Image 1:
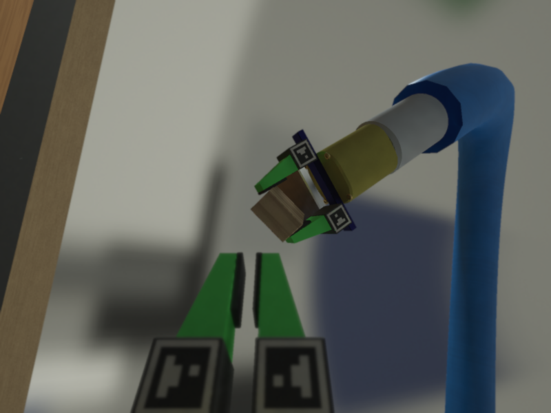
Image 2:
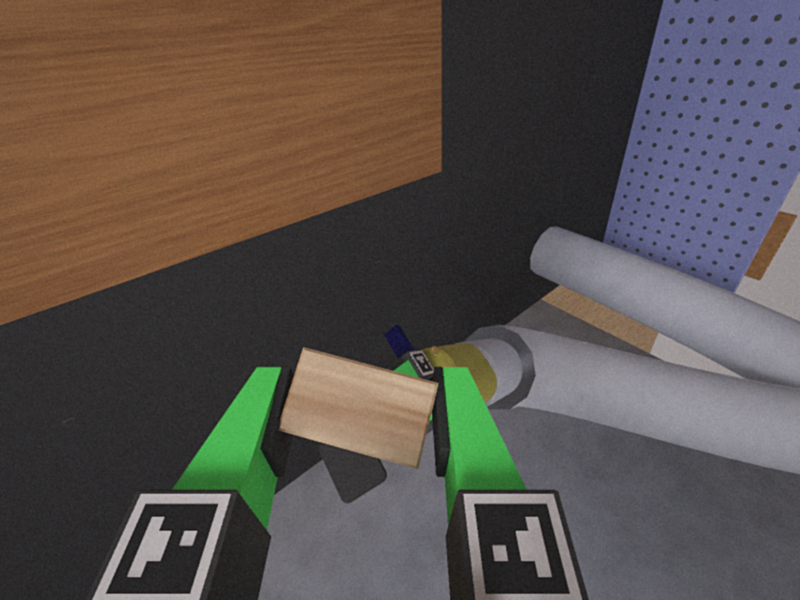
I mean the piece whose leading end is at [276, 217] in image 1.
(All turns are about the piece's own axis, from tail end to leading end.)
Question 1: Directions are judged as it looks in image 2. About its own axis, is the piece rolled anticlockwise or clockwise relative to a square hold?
Clockwise
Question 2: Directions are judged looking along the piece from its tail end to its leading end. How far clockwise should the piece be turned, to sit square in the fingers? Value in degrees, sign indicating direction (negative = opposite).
-15
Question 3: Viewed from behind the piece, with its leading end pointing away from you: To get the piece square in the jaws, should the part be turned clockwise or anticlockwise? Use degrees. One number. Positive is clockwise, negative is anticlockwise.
-15
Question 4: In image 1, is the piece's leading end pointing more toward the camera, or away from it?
Toward
